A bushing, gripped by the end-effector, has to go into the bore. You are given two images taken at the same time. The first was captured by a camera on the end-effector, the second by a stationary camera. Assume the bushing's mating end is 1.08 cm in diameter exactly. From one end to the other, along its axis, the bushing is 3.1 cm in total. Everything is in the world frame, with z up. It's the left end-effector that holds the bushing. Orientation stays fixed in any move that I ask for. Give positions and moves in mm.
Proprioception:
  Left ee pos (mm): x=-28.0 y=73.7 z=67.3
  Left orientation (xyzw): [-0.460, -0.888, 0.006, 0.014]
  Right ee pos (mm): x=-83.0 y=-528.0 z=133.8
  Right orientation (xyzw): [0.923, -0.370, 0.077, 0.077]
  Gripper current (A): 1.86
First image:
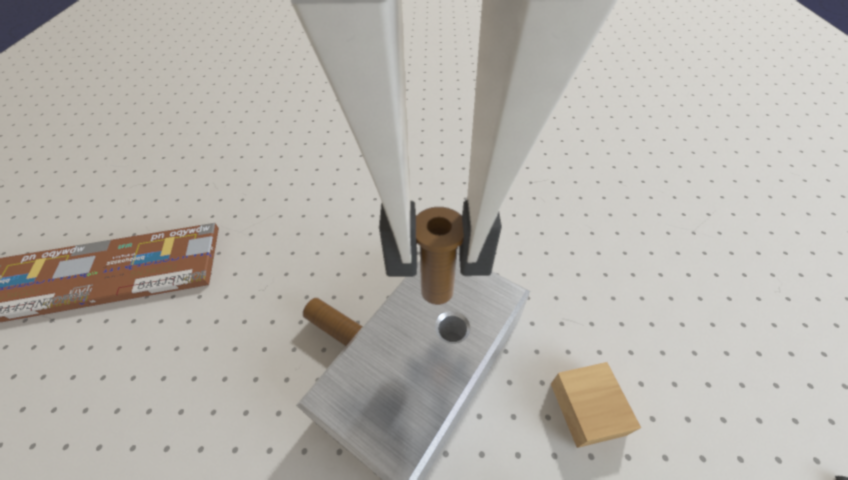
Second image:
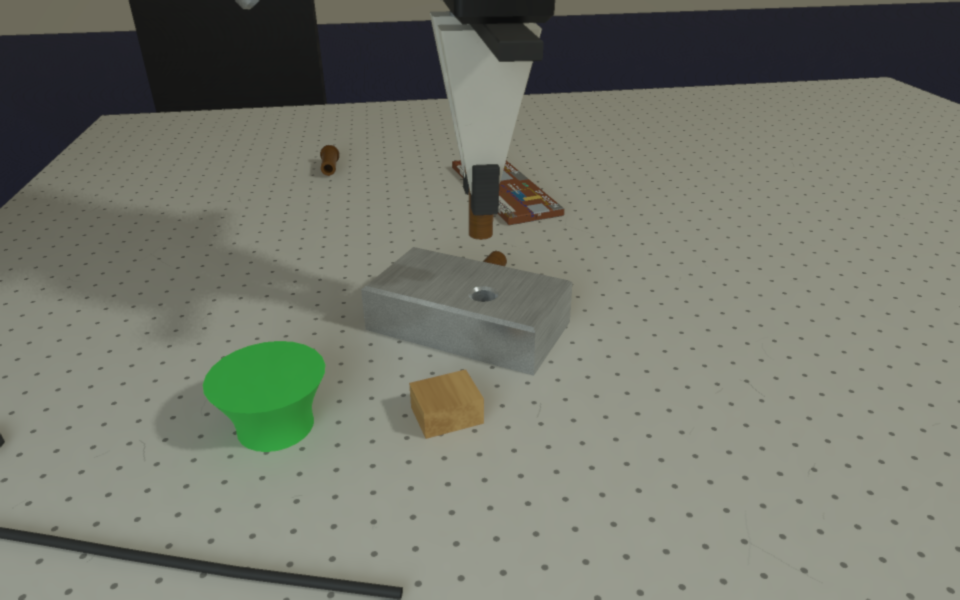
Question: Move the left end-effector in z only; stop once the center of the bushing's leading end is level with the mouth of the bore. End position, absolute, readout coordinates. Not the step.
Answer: x=-28.0 y=73.7 z=40.1
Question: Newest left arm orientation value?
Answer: [-0.460, -0.888, 0.006, 0.014]
